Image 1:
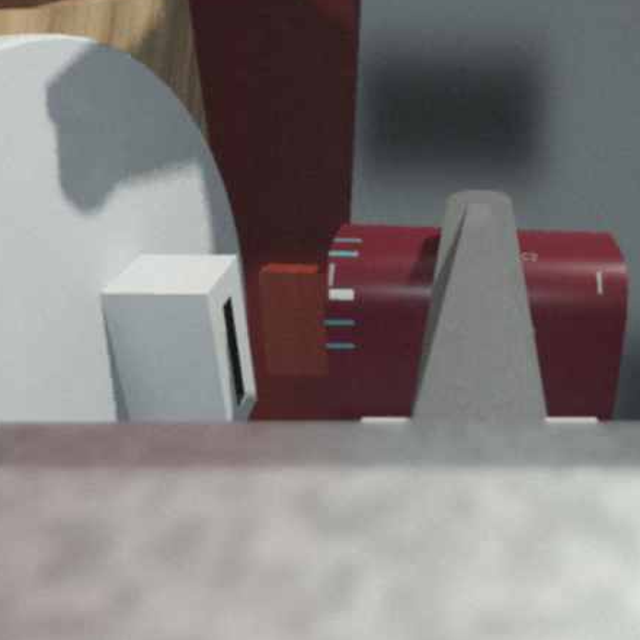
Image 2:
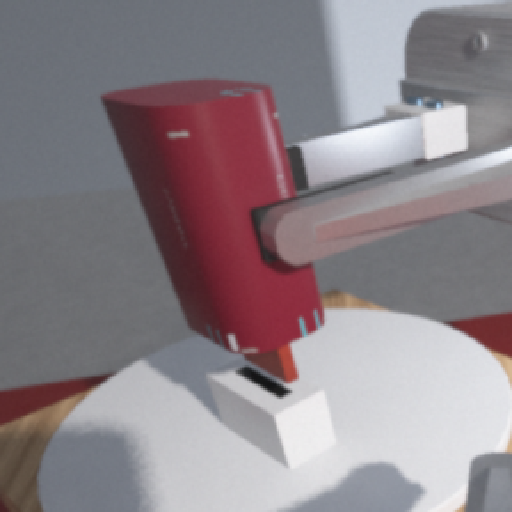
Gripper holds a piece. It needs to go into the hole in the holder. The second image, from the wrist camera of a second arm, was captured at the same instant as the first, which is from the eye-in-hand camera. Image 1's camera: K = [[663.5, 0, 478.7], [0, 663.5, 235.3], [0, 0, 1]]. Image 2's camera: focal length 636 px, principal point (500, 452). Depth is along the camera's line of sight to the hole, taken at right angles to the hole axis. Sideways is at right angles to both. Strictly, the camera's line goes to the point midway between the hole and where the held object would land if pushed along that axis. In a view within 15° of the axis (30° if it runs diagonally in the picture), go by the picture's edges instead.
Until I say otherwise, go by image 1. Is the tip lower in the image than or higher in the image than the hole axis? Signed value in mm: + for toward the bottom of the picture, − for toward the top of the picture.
-5.6
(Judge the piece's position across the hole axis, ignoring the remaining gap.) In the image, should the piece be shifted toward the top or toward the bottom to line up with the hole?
Toward the bottom
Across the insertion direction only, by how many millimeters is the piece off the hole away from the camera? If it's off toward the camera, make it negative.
-3.3 mm
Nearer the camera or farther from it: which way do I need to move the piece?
Farther from it.
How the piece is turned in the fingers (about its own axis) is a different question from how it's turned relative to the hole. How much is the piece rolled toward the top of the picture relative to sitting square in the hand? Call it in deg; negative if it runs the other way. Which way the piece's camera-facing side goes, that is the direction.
0
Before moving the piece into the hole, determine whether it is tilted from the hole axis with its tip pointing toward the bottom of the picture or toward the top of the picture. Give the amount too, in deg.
Up, 1°
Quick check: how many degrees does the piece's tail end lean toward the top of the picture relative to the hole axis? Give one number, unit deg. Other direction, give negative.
-1
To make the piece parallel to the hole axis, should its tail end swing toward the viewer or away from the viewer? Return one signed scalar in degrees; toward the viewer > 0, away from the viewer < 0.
1
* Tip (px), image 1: (265, 319)
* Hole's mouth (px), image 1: (234, 352)
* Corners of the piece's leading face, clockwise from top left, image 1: (263, 266), (271, 362), (267, 371), (258, 273)
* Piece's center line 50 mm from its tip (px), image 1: (560, 328)
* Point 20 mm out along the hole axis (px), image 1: (350, 354)
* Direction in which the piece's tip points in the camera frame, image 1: [-1.00, -0.03, -0.03]
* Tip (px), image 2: (271, 369)
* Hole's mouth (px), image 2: (262, 381)
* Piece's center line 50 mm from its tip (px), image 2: (199, 138)
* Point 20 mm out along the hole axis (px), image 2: (240, 306)
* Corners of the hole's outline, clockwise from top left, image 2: (233, 371), (247, 365), (294, 391), (280, 398)
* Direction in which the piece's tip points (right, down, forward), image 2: [0.05, 0.79, 0.61]
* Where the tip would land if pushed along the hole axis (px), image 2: (277, 390)
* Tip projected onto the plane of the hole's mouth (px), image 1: (229, 319)
